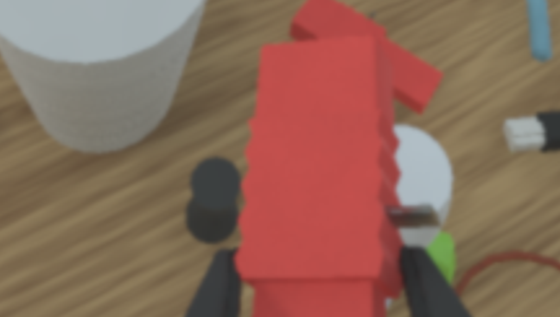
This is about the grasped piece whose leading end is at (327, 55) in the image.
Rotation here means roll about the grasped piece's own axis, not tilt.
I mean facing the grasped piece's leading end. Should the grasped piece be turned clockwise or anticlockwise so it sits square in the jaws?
anticlockwise
